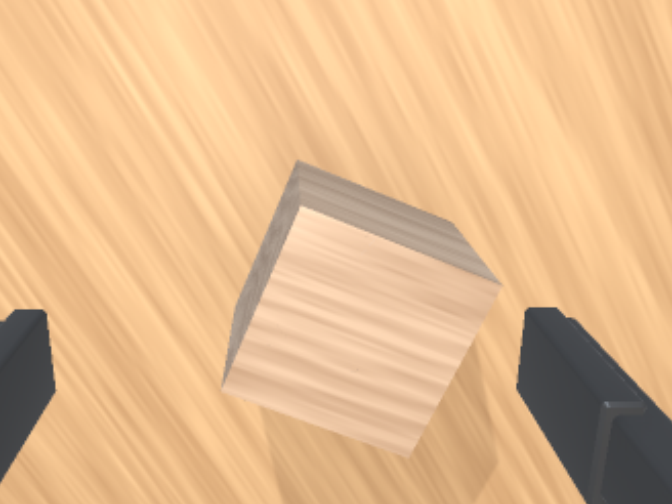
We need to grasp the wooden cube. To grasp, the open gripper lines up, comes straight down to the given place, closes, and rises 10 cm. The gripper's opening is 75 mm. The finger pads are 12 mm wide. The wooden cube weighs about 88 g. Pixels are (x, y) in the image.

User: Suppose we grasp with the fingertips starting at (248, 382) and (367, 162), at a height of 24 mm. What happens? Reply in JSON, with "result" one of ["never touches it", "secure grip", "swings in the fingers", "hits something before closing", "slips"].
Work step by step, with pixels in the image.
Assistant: Way in: clear.
The fingers overlap it by 29 mm from their tips.
Width at the pads: 53 mm
Once gripped, the pads press on it head-on.
Weight: about 88 g
Center of mass: (348, 297), 13 mm horizontally from the middle of where it's gripped
The pads can hold that.
Answer: {"result": "secure grip"}
